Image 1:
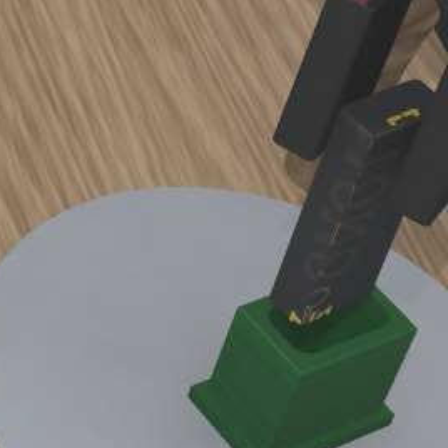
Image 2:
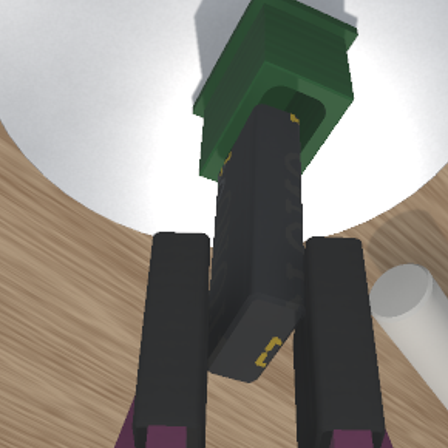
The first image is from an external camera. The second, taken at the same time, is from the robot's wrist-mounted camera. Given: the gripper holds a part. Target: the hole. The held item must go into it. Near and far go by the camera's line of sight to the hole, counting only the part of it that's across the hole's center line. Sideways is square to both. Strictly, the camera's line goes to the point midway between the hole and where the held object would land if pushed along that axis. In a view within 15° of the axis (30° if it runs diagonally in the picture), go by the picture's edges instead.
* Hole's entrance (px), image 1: (328, 316)
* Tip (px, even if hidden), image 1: (319, 296)
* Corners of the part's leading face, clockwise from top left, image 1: (269, 299), (341, 267), (369, 293), (297, 326)
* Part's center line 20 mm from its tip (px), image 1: (351, 216)
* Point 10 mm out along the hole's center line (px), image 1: (345, 277)
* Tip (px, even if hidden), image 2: (257, 147)
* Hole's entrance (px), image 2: (273, 139)
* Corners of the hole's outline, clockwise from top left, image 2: (272, 80), (332, 106), (274, 192), (217, 171)
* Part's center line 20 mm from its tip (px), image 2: (255, 221)
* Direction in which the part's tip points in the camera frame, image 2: [0.01, -0.80, 0.60]
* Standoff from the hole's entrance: 3.0 mm
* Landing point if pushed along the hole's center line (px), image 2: (257, 137)
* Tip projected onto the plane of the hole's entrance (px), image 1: (315, 307)

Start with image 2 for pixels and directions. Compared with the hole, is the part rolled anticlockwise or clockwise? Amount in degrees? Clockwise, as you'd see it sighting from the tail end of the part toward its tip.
3° anticlockwise

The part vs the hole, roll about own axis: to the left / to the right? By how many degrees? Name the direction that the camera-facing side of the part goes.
3° left

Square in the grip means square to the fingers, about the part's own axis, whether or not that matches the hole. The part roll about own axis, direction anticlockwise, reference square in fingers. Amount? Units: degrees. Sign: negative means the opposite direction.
-21

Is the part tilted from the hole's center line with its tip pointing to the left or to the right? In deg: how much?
1° right

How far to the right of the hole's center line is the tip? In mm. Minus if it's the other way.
-2.9

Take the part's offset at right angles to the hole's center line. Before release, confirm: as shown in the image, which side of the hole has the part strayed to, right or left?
Left

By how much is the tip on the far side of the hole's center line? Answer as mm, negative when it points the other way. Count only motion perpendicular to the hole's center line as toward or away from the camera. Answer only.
-0.4

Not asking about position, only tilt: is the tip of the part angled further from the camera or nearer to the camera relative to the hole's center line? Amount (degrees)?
1° nearer

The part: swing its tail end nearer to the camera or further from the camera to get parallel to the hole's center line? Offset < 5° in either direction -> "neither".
neither

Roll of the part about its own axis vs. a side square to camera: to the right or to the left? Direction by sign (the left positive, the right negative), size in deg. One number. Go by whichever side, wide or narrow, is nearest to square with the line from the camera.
-22
